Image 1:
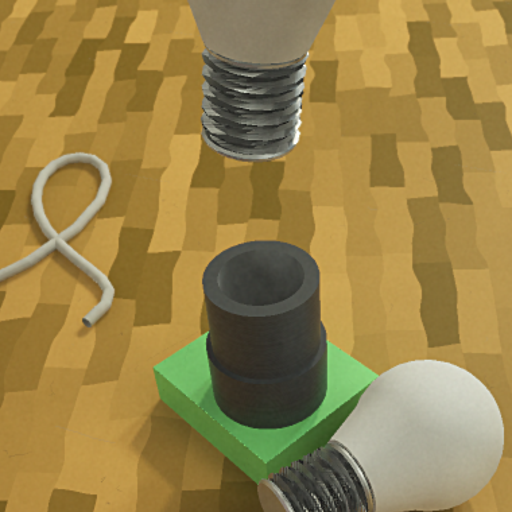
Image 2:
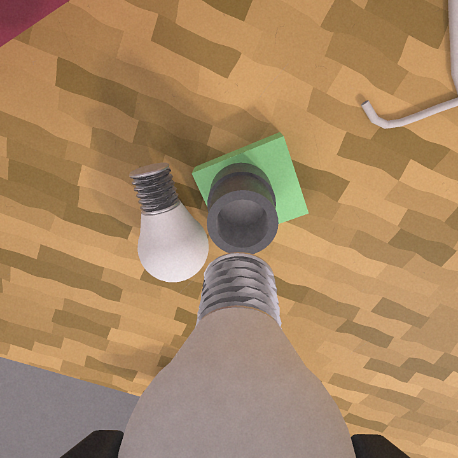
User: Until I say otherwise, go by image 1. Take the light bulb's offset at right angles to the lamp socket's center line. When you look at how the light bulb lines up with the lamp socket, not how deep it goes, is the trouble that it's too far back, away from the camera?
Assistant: No
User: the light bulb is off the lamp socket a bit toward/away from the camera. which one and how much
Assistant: toward, 2.2 mm
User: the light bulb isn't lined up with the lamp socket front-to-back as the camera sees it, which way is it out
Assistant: forward, toward the camera
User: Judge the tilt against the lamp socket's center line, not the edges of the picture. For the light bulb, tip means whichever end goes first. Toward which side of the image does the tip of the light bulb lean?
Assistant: Left
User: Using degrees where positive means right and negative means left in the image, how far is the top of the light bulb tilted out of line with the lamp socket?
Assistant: 8°
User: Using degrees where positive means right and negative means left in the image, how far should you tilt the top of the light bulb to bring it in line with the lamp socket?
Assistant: -8°
